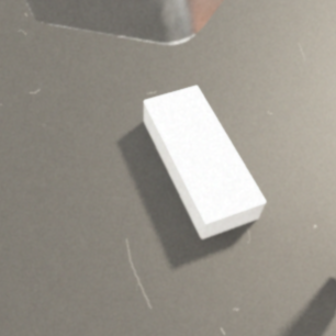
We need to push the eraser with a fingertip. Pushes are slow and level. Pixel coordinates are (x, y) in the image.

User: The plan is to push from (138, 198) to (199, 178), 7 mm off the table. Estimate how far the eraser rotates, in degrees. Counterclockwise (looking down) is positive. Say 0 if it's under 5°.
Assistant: 22
